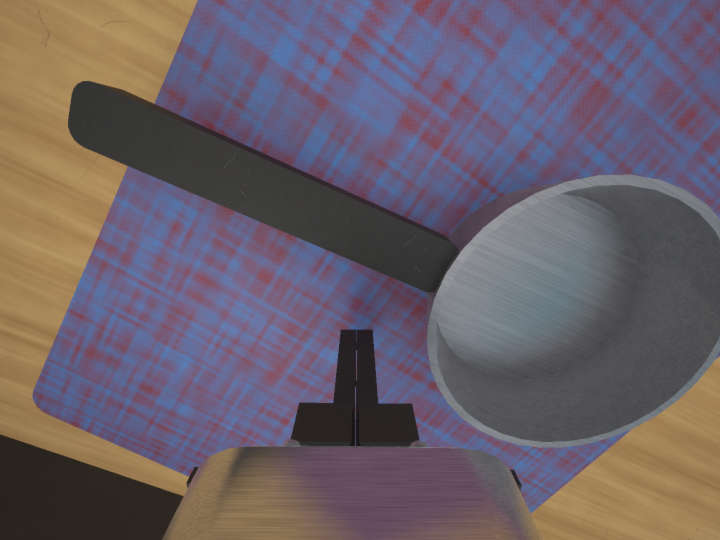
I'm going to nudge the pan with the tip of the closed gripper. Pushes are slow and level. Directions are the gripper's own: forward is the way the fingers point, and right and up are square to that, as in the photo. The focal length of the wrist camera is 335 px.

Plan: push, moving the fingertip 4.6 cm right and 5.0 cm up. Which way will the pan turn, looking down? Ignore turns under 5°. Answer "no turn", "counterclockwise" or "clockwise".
clockwise
